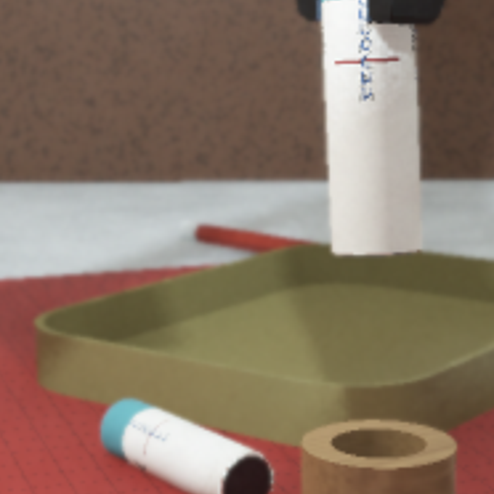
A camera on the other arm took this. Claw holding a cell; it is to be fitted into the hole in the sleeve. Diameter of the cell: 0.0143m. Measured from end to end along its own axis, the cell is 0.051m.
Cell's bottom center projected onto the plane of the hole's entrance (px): (374, 422)
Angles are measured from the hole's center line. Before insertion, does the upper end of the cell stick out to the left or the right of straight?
left
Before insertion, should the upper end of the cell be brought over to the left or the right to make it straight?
right
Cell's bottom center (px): (377, 252)
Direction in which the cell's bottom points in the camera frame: [0.05, 0.99, 0.12]
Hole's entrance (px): (378, 443)
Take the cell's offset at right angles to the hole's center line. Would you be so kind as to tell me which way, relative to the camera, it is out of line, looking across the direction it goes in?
Away from the camera
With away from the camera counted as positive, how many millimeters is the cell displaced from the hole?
11.0 mm
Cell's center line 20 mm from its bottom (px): (372, 125)
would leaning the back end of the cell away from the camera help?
no
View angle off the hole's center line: 72°
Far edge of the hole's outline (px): (379, 428)
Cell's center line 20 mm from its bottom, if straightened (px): (379, 126)
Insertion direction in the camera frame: [0.00, 0.97, 0.22]
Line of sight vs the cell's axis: 85°
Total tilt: 6°
